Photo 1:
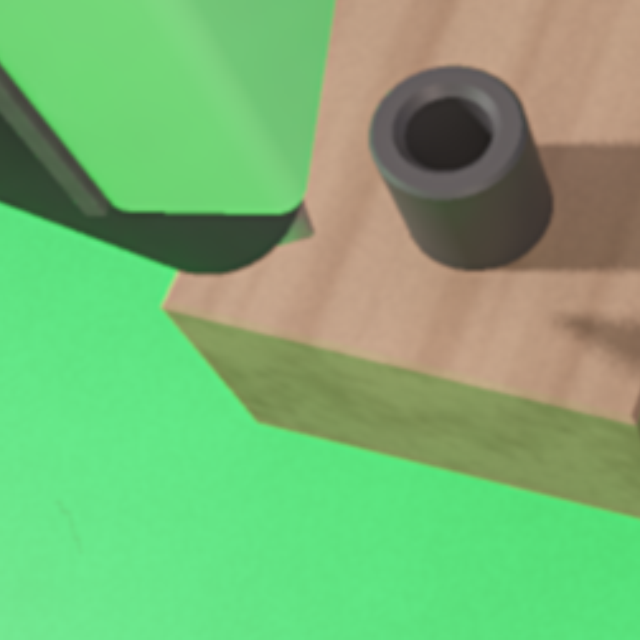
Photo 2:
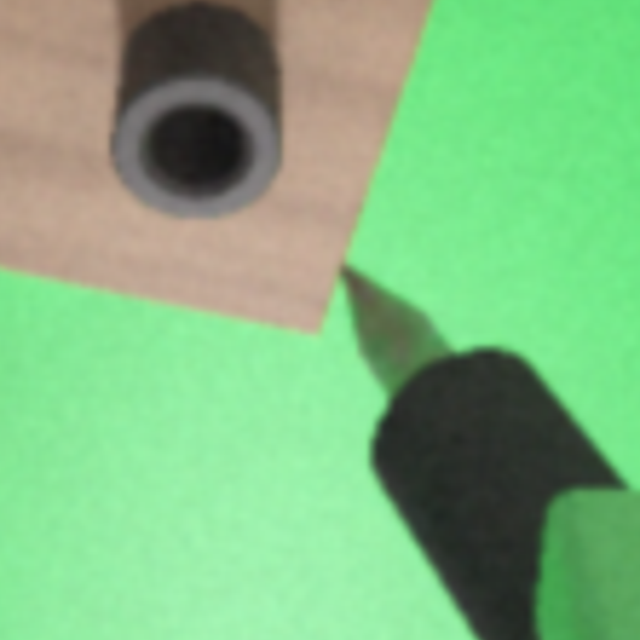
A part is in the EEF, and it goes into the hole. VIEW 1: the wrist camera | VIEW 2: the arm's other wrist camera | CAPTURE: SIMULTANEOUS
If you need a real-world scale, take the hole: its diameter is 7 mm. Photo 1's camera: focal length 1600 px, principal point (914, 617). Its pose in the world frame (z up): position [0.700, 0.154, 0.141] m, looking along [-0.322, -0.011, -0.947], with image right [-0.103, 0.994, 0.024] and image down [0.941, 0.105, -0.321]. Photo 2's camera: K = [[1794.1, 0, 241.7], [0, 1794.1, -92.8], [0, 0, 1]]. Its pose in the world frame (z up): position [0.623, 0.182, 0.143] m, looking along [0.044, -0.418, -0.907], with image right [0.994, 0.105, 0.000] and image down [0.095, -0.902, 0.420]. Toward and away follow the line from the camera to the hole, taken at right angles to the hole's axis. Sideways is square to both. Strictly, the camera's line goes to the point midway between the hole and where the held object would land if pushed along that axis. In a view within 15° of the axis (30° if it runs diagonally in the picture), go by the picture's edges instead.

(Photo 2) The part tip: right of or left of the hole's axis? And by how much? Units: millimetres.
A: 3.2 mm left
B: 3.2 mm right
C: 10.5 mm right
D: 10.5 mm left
C
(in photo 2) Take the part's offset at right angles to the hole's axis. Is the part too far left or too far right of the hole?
right
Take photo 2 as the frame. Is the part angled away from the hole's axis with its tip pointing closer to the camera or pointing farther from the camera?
Closer
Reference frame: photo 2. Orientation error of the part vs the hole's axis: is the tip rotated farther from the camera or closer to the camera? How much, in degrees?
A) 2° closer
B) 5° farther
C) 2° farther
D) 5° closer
A
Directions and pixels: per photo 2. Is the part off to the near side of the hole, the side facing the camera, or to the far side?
far
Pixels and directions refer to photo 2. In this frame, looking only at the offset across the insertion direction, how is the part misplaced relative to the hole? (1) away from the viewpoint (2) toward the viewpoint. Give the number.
1
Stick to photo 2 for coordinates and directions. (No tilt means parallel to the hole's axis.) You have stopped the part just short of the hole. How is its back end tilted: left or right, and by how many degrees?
Right, 21°
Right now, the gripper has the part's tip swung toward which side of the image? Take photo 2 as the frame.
Left
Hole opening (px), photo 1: (446, 128)
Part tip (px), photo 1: (309, 232)
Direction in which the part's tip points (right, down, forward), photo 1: [0.00, -0.04, 1.00]
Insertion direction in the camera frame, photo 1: [-0.02, 0.32, 0.95]
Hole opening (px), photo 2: (196, 150)
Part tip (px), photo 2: (344, 267)
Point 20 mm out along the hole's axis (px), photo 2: (189, 327)
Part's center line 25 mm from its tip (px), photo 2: (512, 503)
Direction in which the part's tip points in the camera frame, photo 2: [-0.36, -0.41, 0.84]
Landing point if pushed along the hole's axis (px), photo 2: (343, 252)
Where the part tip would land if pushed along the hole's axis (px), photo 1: (317, 245)
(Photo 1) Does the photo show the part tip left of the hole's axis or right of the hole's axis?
Left
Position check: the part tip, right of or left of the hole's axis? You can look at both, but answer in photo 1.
Left
